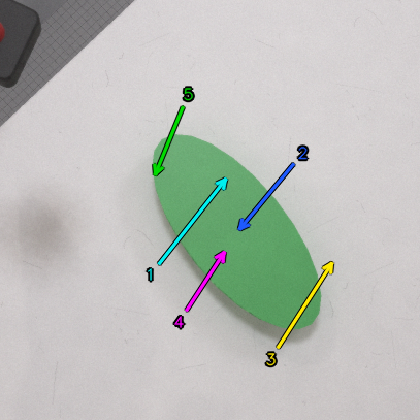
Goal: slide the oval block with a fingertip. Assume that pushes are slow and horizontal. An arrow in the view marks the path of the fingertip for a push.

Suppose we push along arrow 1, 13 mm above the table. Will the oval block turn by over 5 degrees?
Yes.
